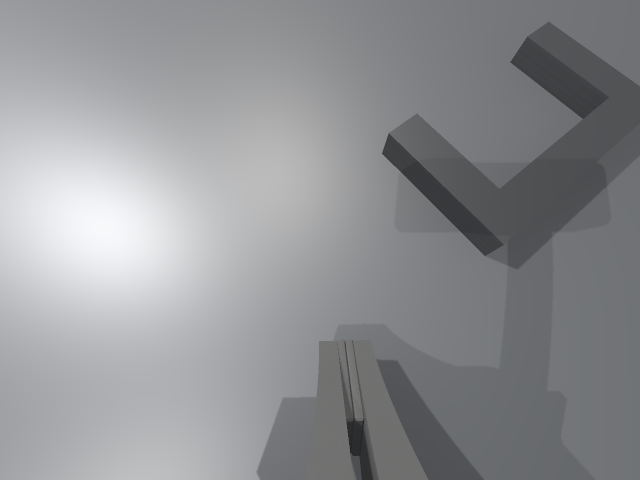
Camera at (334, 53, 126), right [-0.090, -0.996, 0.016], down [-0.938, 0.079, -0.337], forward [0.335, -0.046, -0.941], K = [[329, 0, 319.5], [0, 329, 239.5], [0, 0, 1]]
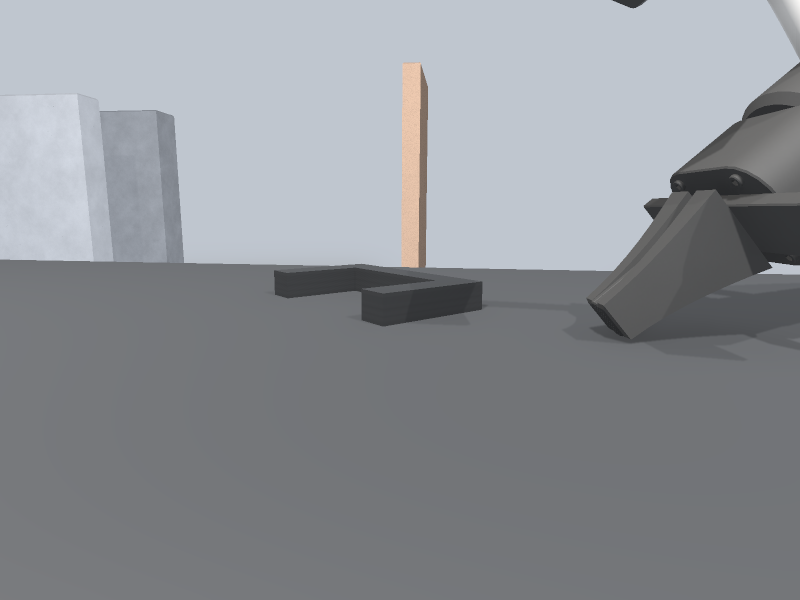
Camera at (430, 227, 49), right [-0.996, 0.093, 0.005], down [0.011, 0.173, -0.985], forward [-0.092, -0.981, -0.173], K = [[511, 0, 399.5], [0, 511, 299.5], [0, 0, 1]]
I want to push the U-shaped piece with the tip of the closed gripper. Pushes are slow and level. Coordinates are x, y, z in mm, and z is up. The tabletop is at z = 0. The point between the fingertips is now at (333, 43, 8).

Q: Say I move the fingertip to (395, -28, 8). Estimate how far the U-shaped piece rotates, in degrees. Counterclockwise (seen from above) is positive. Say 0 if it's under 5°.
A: 0
